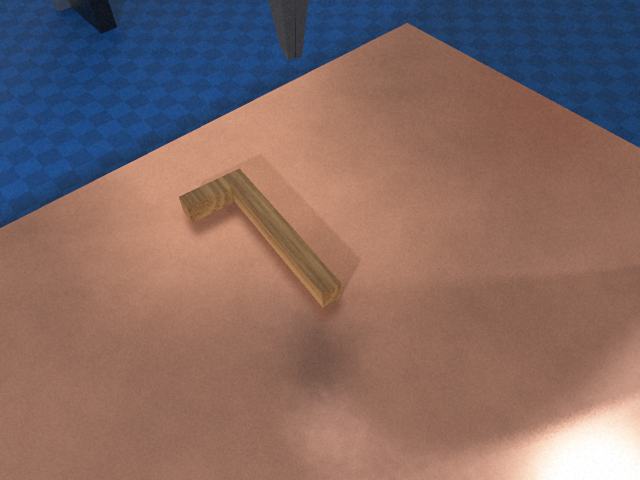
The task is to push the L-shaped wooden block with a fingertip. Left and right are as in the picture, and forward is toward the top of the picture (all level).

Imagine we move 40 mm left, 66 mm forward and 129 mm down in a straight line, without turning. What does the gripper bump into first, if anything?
Nothing
